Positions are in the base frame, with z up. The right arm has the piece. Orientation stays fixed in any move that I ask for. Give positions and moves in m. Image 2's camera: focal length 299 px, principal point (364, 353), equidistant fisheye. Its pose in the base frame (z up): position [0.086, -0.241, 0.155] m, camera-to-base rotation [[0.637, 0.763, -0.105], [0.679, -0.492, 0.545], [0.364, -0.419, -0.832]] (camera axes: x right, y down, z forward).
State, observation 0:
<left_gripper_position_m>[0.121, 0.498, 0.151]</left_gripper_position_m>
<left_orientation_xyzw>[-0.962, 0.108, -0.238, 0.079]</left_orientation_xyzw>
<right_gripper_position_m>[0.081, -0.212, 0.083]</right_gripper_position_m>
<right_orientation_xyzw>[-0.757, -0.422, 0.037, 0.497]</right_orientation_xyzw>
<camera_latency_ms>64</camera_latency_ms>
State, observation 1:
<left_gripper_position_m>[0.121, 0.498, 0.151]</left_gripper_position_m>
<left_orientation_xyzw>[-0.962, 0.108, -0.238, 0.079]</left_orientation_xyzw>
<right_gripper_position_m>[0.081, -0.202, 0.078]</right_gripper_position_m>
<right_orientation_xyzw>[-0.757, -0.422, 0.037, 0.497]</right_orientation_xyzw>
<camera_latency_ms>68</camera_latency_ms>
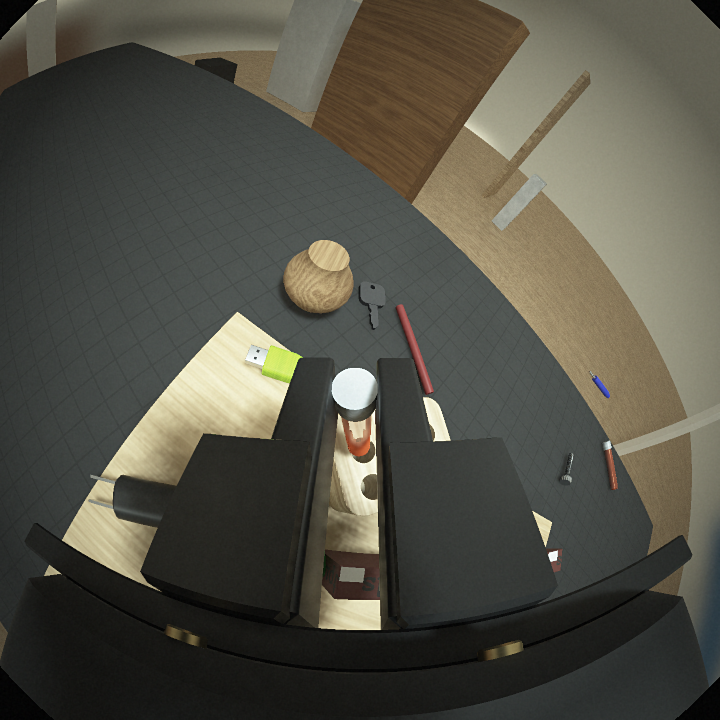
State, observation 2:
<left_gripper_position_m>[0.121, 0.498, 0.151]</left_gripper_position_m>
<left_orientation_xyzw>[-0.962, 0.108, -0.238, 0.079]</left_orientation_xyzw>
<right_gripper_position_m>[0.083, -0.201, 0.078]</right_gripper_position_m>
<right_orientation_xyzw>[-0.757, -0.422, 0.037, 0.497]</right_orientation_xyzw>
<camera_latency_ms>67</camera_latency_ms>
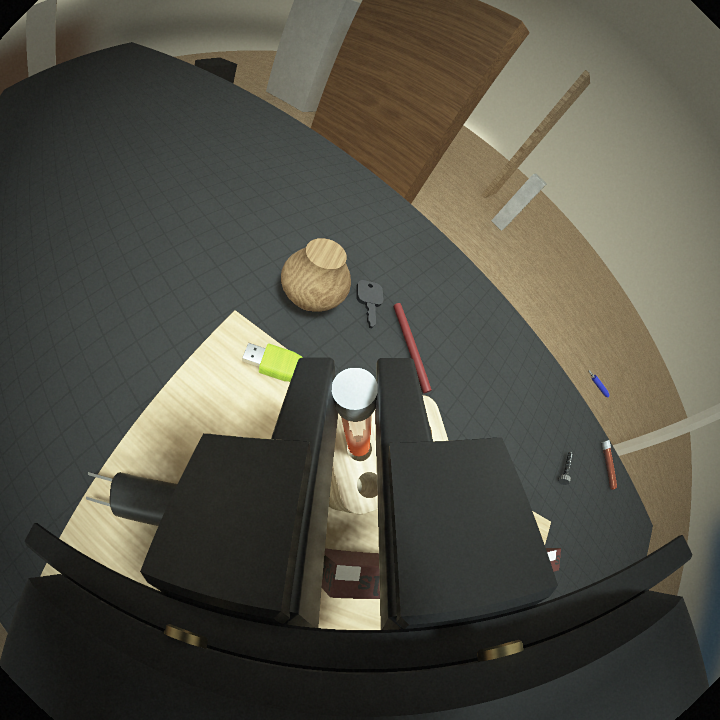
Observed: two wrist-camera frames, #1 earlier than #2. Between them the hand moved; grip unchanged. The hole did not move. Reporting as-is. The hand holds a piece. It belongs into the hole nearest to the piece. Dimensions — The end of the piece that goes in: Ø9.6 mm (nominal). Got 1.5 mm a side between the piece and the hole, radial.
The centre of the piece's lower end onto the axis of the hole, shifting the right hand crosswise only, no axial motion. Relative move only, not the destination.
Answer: [0.002, 0.004, 0.000]
